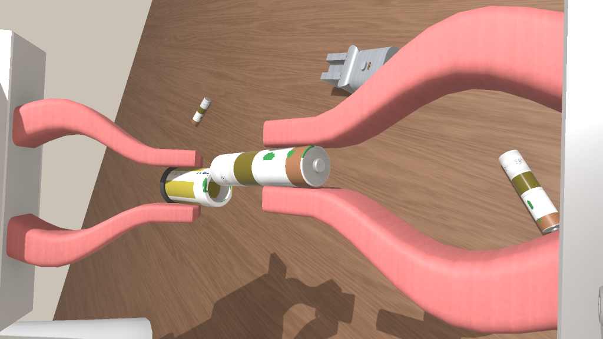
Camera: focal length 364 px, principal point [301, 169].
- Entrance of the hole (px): [219, 187]
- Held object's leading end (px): [223, 170]
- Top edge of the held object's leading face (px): [224, 155]
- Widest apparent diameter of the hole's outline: 29 px
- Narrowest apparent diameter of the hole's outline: 23 px
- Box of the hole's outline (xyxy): [207, 173, 230, 202]
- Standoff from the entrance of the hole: 0.0188 m
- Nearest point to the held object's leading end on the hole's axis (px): [253, 190]
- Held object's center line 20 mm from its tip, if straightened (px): [267, 171]
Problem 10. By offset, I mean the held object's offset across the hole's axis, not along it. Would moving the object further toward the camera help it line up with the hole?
No
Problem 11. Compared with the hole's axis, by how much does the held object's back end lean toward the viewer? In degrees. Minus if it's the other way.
+10
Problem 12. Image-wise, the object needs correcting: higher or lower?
Lower
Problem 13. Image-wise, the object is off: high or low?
High
